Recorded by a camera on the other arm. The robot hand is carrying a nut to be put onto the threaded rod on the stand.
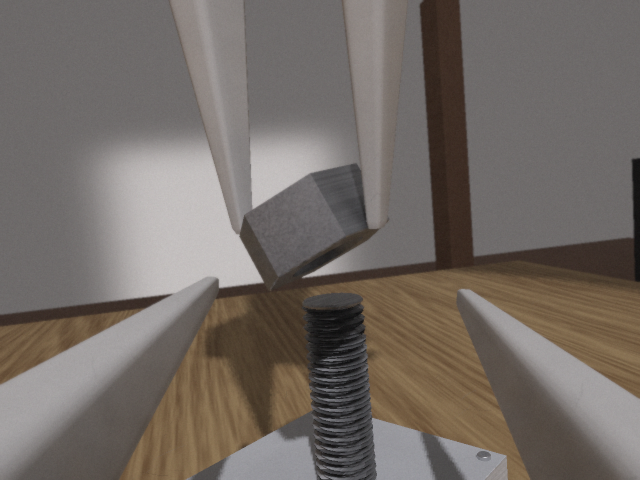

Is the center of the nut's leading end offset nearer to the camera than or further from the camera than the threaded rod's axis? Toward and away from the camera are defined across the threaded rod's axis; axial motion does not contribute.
nearer
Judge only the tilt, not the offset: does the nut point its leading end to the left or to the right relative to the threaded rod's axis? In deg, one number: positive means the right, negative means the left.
25
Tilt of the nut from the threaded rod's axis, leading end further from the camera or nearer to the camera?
nearer
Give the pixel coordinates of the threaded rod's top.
[332, 298]
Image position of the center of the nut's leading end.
[327, 256]
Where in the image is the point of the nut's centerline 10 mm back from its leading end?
[309, 223]
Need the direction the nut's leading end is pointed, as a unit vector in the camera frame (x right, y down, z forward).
[0.49, 0.86, -0.14]
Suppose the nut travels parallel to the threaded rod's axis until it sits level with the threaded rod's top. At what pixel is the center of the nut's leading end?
[333, 321]
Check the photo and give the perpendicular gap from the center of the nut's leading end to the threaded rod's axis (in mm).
28.8
